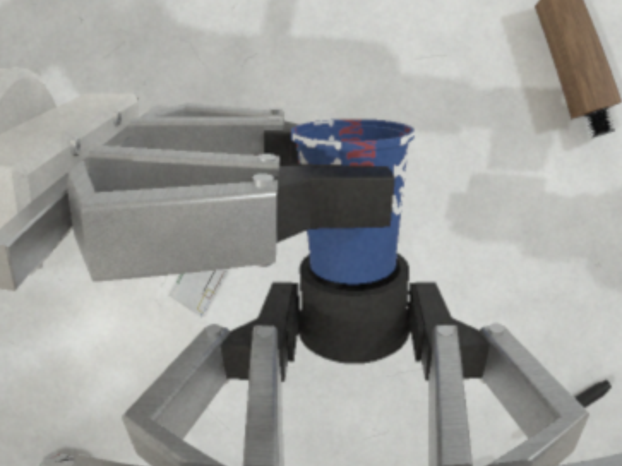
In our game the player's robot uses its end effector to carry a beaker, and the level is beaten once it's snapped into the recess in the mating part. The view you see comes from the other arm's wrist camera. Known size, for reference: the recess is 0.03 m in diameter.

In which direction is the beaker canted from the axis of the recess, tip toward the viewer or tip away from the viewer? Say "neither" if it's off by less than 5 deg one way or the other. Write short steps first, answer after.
Tip at [353, 263]
30 mm back along its center line: [352, 170]
If it were straight, that would be at [353, 171]
The difference has a component of 1.5 px away from the viewer
At about 1.08 px/mm, that's 1.5 / 1.08 = 1.4 mm
Its tail end leans asin(1.4 / 30) = 3° that way, so its tip points toward the viewer
=> neither
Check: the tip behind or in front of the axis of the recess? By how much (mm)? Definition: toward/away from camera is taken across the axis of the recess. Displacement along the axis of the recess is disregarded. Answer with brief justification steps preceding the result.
Tip at [353, 263], recess at [354, 266]
Gap along the axis ≈ 3.6 mm
Pushed straight in, it lands at [353, 273]
Its miss has a component of 6.5 px toward the viewer
Scale that way ≈ 1.54 px/mm
Offset = 6.5 / 1.54 = 4.2 mm
=> In front, 4.2 mm
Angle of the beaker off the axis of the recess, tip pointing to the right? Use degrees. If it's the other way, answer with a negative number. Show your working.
Tip at [353, 263]
30 mm back along its center line: [352, 170]
If it were straight, that would be at [353, 171]
The difference has a component of 0.6 px to the left
At about 3.45 px/mm, that's 0.6 / 3.45 = 0.2 mm
Its tail end leans asin(0.2 / 30) = 0° that way
=> 0
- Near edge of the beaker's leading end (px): [352, 283]
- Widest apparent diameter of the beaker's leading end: 84 px
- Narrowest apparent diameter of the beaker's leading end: 37 px
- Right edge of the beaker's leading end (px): [395, 263]
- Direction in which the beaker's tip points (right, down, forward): [0.01, 0.97, 0.25]
